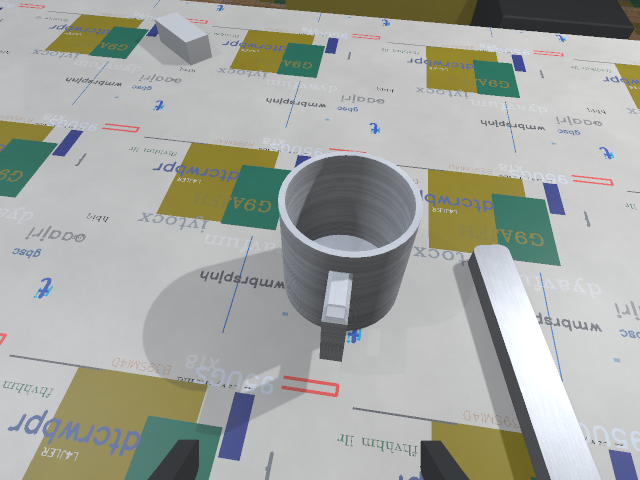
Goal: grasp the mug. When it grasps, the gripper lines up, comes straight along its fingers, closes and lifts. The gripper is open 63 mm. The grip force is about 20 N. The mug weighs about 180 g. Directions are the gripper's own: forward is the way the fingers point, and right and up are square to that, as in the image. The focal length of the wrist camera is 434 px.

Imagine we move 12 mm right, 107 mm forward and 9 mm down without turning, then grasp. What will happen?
A finger catches its edge, and pushes it aside.

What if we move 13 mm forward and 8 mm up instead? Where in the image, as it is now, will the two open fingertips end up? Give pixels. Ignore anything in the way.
[210, 405] and [410, 406]

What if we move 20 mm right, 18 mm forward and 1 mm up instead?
[274, 419] and [466, 420]

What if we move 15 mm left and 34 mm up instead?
[144, 334] and [369, 336]

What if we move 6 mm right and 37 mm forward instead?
[242, 401] and [413, 401]

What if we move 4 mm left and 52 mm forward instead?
[222, 385] and [378, 386]

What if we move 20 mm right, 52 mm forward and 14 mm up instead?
[281, 351] and [437, 353]

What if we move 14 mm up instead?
[199, 404] and [421, 405]
